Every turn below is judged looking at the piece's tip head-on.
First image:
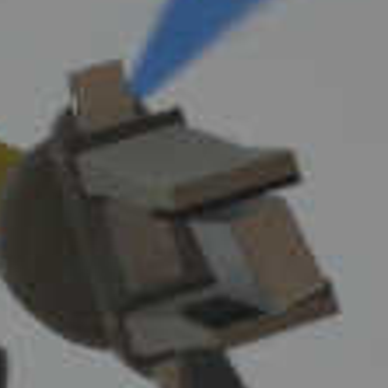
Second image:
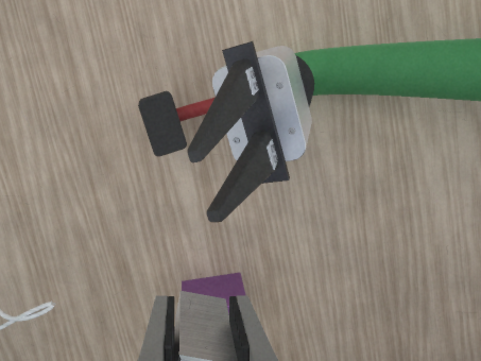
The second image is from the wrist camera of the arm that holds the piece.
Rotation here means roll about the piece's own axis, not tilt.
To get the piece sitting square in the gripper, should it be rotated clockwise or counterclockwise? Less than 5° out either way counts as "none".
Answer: Clockwise
